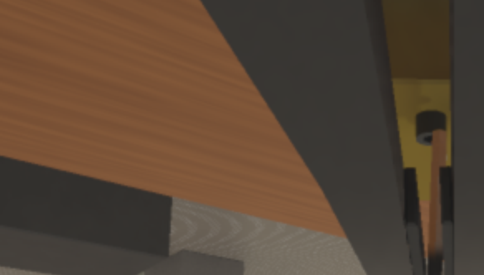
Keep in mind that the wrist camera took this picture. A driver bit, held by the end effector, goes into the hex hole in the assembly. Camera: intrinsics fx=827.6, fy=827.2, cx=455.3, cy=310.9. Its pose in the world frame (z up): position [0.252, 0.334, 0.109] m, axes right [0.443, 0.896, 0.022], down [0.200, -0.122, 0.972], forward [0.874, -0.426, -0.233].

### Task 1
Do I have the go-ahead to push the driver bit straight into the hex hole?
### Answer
Not yet. Swing the driver bit's rear end 3.0 degrees right, pivoting on its tip. Twist it 2.9 degrees clockwise, as seen from its rear end. Shift the driver bit 2 mm left and 8 mm away from the camera. Then push it straight in.

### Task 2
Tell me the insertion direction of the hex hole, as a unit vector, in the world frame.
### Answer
[0.00, 0.00, -1.00]

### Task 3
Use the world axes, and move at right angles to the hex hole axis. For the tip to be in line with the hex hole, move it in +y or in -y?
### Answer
-y

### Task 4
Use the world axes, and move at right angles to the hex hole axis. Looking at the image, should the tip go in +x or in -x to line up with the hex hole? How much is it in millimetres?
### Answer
6 mm +x

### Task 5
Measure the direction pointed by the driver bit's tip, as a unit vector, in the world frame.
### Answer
[0.04, 0.04, -1.00]

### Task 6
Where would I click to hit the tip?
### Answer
(439, 132)

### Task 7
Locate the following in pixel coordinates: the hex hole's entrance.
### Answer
(431, 139)

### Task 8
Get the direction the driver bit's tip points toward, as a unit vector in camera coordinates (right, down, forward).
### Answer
[0.03, -0.97, 0.25]

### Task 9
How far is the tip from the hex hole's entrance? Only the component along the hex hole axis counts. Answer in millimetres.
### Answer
2 mm

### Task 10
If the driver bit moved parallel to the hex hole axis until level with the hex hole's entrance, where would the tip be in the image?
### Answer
(439, 120)

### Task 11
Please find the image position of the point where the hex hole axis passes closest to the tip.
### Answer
(431, 150)

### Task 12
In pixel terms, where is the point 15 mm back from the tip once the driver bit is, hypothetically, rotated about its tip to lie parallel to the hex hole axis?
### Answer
(441, 206)
